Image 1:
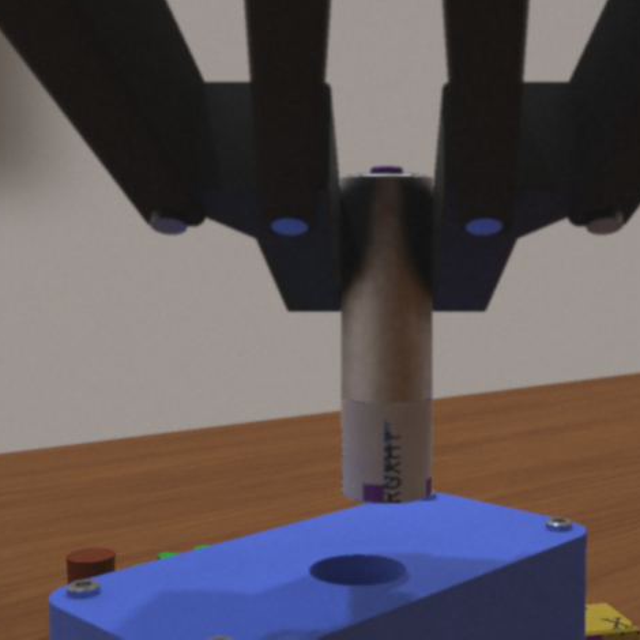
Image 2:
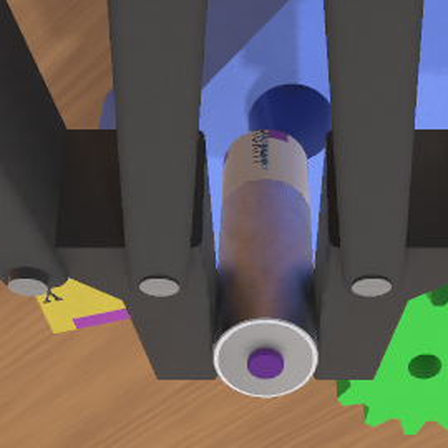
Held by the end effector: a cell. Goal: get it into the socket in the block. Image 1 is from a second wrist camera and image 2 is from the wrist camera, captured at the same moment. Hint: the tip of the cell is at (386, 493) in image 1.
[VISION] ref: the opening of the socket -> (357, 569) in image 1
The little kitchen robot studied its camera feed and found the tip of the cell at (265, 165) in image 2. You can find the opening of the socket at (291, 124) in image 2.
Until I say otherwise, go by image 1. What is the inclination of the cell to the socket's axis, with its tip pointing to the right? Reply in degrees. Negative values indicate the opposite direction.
0
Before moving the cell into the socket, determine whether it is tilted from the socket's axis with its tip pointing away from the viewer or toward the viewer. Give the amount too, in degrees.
0 degrees
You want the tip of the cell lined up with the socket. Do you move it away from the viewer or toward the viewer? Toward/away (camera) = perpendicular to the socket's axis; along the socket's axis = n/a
toward
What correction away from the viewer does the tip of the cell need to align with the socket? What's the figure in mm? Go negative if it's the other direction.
-1.2
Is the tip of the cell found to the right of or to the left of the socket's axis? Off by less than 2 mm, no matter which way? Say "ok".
right
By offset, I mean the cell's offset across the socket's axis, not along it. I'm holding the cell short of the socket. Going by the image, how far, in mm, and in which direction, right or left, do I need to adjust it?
4.6 mm, left
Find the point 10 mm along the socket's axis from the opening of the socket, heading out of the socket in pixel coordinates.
(357, 507)
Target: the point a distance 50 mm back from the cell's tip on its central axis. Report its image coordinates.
(386, 175)
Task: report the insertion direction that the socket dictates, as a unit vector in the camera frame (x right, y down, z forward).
[0.00, 1.00, 0.07]
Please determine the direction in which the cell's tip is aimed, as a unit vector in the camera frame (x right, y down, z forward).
[0.00, 1.00, 0.07]
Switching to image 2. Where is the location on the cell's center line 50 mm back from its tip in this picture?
(265, 360)
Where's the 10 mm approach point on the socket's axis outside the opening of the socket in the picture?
(292, 153)
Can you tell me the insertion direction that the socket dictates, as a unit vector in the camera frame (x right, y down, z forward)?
[0.00, -0.67, 0.74]
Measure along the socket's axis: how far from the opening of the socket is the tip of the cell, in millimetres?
11.8 mm
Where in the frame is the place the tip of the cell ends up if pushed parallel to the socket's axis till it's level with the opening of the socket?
(265, 130)
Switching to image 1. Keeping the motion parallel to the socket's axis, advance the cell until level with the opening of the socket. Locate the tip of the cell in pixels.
(386, 566)
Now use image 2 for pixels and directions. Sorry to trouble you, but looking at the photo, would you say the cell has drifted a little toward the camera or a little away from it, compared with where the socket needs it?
away
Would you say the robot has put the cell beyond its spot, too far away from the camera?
Yes
